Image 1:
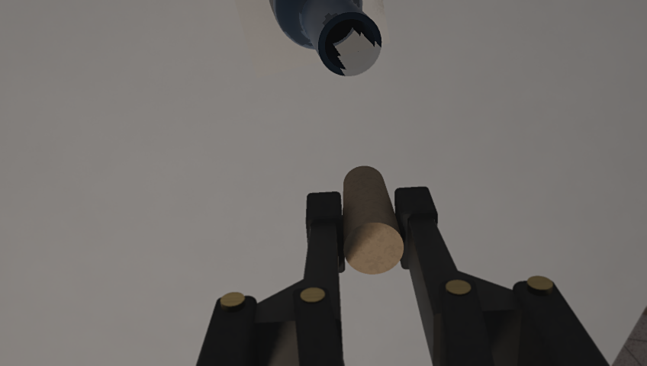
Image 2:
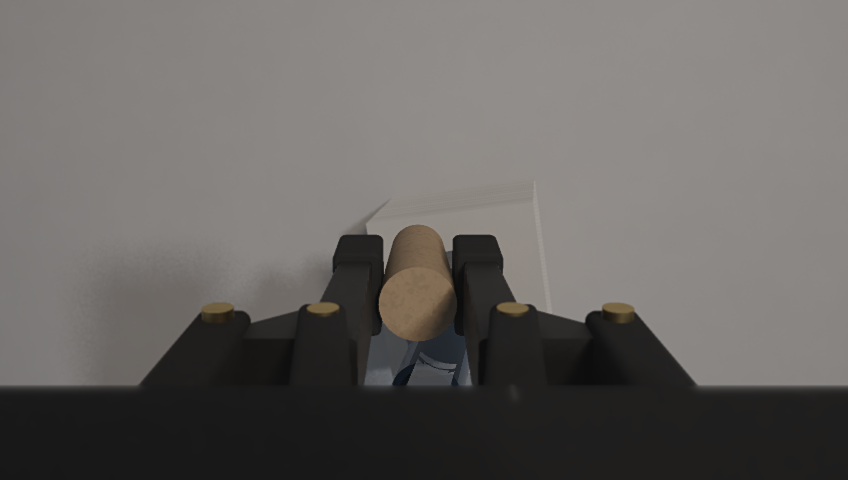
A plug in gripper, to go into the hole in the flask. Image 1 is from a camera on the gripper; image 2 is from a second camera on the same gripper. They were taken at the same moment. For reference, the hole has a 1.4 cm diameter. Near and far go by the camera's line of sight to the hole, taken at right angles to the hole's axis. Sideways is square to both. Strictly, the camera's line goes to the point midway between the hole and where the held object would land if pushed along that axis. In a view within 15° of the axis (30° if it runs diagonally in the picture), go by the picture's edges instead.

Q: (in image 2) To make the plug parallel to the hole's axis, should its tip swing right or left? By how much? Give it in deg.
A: 9° right
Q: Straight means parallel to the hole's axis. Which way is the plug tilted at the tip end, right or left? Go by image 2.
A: Left
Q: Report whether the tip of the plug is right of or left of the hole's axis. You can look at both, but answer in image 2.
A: left
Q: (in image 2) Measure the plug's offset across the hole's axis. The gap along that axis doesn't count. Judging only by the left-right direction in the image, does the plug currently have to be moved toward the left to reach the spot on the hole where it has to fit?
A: No
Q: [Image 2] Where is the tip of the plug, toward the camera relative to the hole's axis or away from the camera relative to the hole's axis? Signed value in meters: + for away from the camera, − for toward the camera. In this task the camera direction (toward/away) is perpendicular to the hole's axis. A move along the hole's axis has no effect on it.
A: -0.036
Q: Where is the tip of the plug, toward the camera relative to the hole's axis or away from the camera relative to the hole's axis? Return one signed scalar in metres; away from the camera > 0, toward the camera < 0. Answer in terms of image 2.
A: -0.036
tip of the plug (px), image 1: [363, 184]
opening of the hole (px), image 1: [350, 44]
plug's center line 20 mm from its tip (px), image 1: [368, 216]
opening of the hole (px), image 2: [425, 396]
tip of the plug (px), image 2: [417, 250]
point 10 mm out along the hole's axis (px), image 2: [419, 414]
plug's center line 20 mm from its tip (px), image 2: [417, 277]
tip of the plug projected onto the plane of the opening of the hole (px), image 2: [423, 241]
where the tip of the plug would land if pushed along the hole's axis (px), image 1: [357, 172]
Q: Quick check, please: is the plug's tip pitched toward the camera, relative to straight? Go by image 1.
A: No
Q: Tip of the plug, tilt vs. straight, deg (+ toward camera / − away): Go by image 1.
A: -6°
